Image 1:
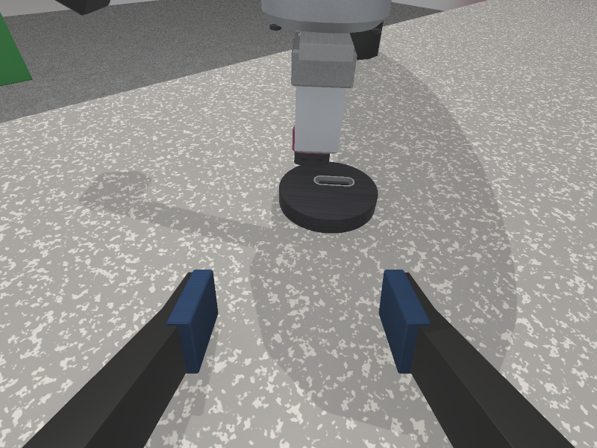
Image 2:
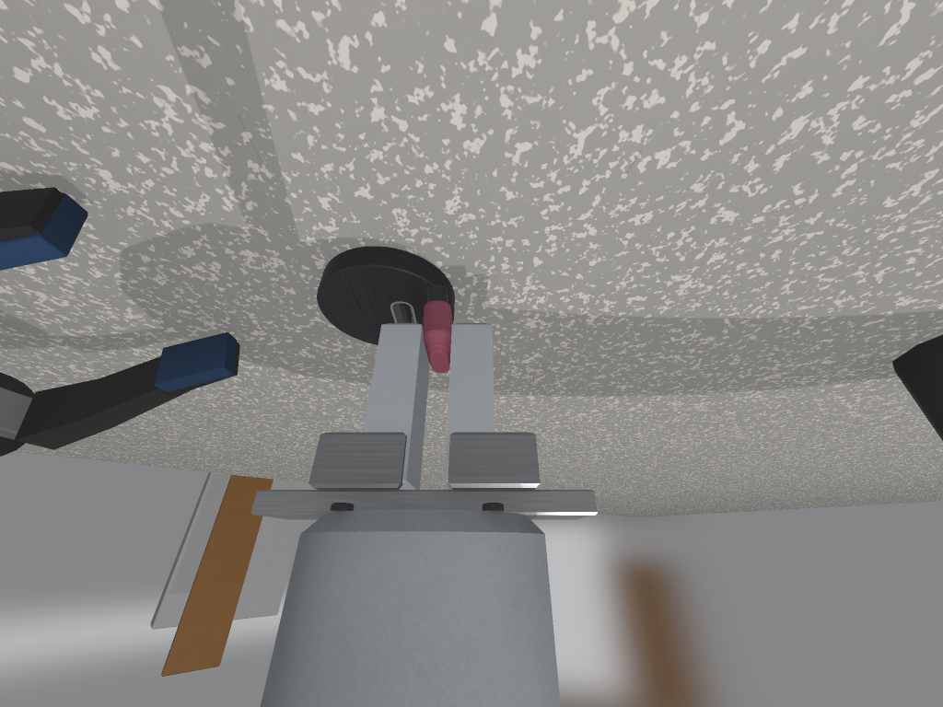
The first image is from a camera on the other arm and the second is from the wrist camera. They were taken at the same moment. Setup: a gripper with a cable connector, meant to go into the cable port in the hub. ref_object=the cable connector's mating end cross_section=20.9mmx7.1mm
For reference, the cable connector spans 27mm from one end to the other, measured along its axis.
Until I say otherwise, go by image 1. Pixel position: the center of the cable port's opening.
(334, 180)
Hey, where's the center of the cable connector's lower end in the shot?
(311, 162)
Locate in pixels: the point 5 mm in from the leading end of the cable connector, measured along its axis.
(312, 155)
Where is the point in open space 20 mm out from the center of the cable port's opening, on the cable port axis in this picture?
(337, 149)
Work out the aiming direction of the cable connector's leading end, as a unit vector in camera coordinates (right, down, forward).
[-0.03, 0.79, 0.62]
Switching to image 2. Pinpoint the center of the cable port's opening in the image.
(404, 319)
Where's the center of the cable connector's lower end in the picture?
(439, 302)
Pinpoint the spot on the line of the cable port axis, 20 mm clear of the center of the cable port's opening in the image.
(399, 360)
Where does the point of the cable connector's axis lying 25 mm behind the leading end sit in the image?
(439, 358)
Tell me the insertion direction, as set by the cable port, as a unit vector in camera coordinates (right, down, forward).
[0.00, -0.87, 0.49]
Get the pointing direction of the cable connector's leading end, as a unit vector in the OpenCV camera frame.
[-0.06, -0.87, 0.49]
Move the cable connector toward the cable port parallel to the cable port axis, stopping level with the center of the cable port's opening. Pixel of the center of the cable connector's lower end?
(439, 299)
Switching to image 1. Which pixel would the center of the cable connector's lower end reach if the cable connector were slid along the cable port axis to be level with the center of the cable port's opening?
(311, 164)
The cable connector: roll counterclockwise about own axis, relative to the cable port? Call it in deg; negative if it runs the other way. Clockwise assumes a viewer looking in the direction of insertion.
+1.5
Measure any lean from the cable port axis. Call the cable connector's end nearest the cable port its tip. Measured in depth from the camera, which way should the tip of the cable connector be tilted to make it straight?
Away from the camera
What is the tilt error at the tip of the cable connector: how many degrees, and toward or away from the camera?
3.6° toward the camera
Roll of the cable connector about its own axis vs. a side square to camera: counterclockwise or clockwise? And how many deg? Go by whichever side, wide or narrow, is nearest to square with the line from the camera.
Counterclockwise, 1.7°
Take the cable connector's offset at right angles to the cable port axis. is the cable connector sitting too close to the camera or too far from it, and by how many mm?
too far from the camera, 15.0 mm
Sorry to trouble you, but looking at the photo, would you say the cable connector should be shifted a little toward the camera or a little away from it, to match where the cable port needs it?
toward
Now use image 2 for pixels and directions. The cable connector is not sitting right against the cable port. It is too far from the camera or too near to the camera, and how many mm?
Too near to the camera, by 15.9 mm.
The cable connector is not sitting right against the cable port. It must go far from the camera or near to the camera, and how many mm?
Far from the camera, by 15.9 mm.
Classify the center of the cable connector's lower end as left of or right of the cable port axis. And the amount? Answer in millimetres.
Right, 12.9 mm
